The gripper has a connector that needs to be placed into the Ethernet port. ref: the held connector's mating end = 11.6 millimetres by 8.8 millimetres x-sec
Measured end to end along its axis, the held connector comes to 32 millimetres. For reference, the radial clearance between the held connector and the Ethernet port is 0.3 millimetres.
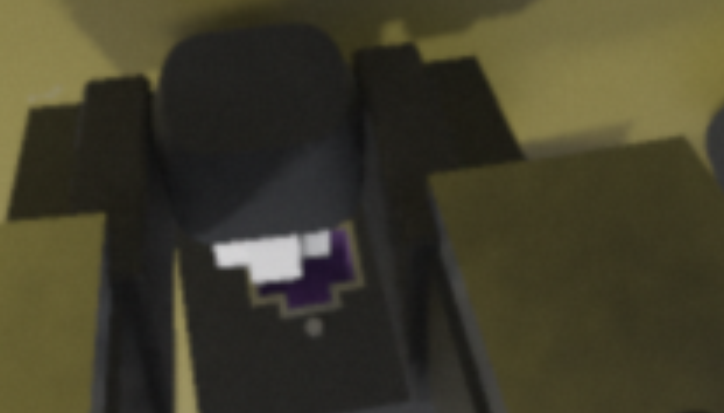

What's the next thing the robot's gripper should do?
Turn the connector 2° counterclockwise, as seen from its tail end. Shift the connector 3.0 mm right and 3.5 mm away from the camera. Then slide it straight in.
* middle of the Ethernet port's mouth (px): [302, 263]
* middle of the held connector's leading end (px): [270, 232]
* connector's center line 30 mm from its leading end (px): [254, 98]
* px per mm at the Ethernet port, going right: 8.0
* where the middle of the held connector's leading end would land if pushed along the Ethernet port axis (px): [283, 292]
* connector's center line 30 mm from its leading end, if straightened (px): [244, 99]
